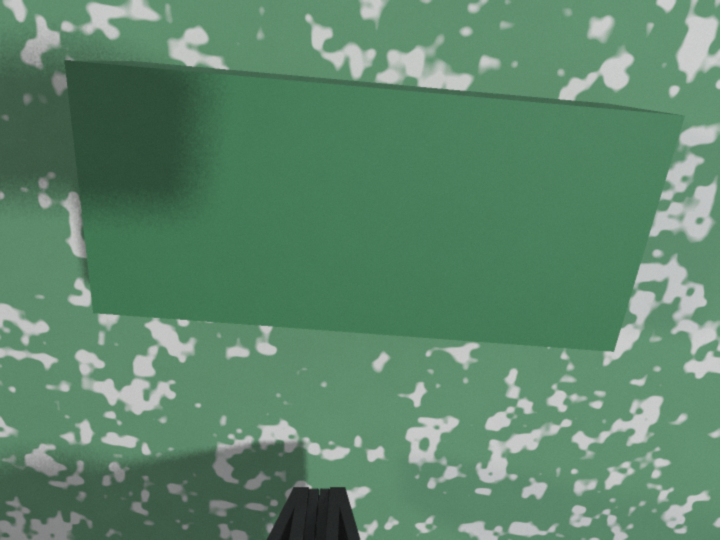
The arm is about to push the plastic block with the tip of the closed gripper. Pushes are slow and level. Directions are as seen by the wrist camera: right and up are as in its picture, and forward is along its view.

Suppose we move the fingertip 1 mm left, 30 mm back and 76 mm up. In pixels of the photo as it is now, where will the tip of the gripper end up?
[305, 183]

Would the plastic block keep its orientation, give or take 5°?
No.

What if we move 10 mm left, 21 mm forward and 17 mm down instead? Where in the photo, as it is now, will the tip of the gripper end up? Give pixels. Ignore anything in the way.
[292, 536]
